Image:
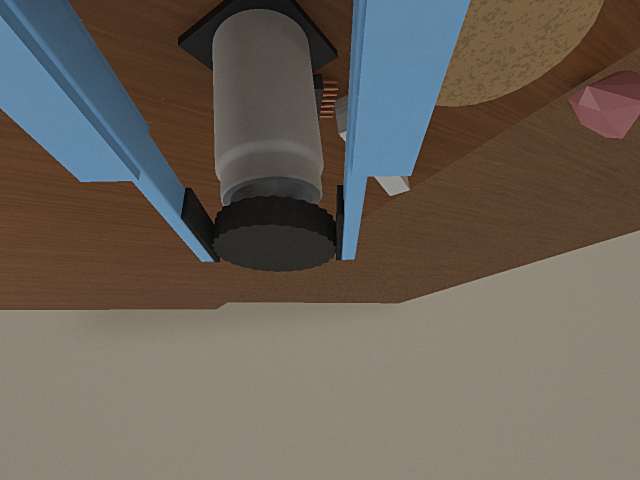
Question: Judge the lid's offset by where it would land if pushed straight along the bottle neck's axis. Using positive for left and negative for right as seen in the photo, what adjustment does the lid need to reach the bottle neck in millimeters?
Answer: +0.8 mm

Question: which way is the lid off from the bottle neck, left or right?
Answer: right

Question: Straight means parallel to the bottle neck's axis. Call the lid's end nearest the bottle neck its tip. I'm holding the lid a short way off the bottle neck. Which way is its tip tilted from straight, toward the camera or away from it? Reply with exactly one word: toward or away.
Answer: away

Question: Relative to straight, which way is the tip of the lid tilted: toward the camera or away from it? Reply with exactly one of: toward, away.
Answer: away

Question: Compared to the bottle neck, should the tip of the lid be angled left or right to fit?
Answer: Left.
